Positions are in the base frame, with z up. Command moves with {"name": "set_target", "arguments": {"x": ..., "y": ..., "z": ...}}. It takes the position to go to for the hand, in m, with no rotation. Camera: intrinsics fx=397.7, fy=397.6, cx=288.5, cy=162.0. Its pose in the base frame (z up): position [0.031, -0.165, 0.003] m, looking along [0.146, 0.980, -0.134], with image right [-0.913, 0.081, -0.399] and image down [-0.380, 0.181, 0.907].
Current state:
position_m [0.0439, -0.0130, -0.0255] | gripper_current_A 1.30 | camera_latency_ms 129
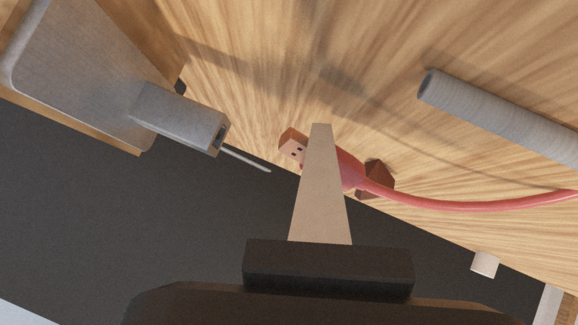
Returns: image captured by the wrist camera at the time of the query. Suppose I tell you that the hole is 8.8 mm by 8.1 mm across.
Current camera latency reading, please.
129 ms
